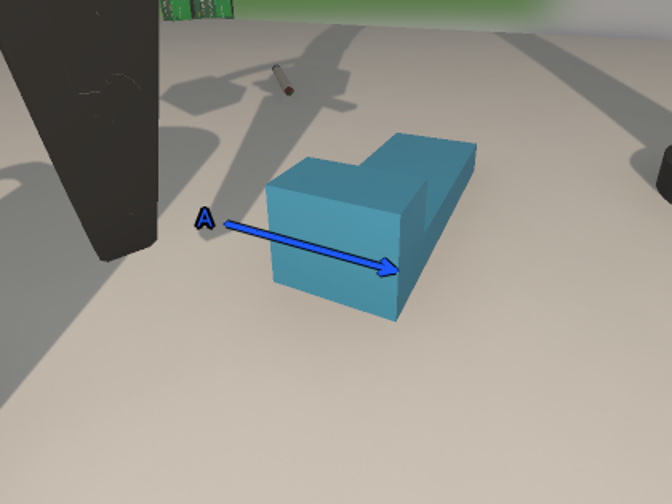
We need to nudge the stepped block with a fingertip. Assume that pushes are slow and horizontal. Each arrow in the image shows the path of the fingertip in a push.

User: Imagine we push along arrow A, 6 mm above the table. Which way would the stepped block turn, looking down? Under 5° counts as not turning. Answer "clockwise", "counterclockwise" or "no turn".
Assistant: counterclockwise
